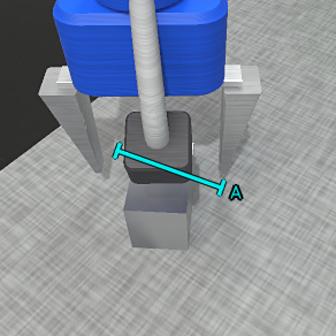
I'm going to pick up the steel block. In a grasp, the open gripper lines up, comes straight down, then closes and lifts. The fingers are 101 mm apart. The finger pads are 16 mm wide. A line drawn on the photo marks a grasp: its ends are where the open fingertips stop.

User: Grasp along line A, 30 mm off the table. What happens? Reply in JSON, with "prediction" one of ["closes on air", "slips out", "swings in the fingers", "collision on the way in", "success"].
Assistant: {"prediction": "swings in the fingers"}
